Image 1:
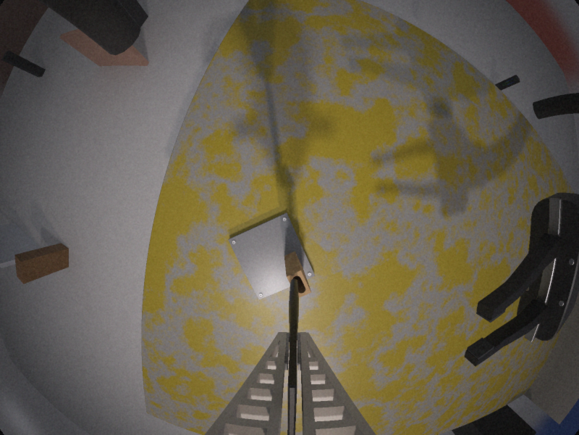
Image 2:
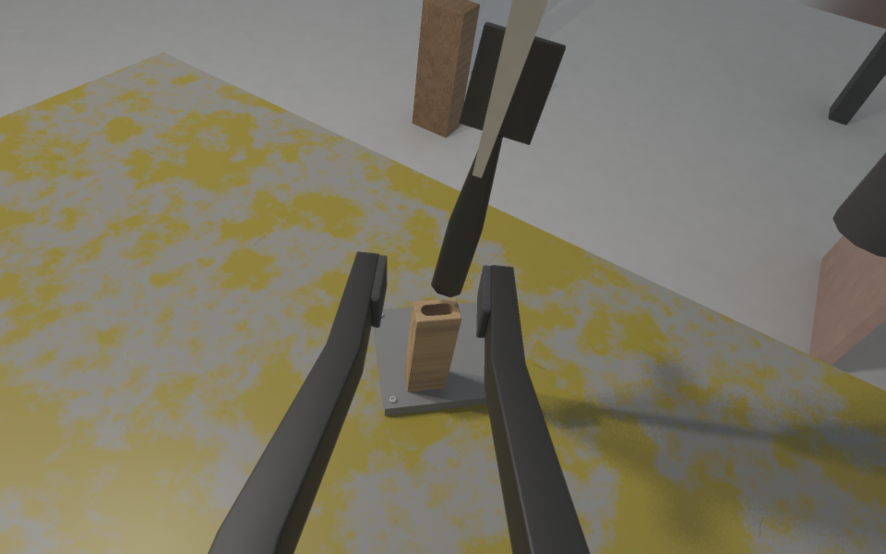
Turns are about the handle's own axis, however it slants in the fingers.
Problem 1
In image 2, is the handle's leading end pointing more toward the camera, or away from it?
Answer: away
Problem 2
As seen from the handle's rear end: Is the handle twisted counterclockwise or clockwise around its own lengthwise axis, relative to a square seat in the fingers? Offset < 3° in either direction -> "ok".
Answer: ok
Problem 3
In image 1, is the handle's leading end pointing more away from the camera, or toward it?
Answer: away
